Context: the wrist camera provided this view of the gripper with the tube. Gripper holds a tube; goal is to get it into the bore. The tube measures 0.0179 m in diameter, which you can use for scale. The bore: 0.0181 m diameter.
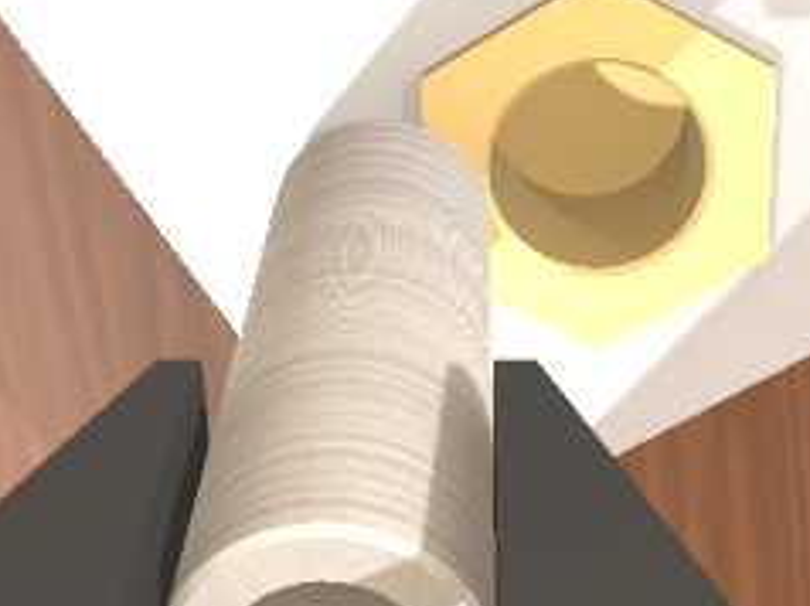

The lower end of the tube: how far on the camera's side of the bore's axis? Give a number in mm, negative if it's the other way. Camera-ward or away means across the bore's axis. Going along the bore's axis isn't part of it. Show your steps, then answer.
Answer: Tip at (381, 222), bore at (598, 171)
Gap along the axis ≈ 1.9 mm
Pushed straight in, it lands at (382, 213)
Its miss has a component of 38.7 px farther from the camera
Scale that way ≈ 11.28 px/mm
Offset = 38.7 / 11.28 = 3.4 mm
Answer: -3.4

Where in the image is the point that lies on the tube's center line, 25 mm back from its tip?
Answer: (365, 358)

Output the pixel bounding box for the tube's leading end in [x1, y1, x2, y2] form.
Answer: [273, 119, 488, 319]

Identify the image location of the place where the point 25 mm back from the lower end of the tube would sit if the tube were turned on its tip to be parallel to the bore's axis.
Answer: (365, 358)
